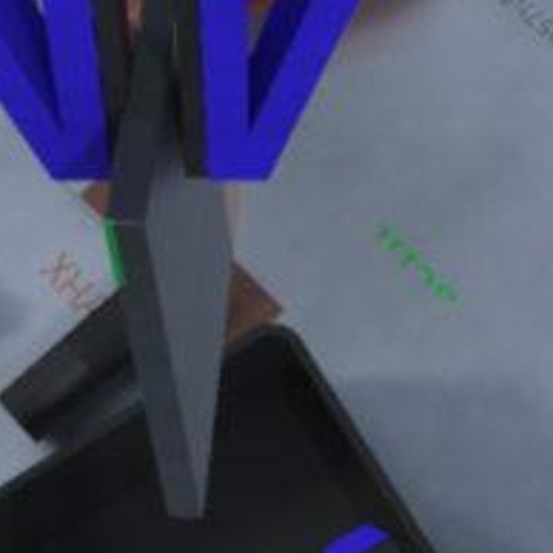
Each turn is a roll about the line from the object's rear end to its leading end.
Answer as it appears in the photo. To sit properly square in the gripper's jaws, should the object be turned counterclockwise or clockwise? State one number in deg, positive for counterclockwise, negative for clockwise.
5
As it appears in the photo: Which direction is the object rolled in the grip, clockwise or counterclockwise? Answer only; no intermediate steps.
clockwise
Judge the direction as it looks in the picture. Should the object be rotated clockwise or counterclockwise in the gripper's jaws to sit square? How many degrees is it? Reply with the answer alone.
5° counterclockwise
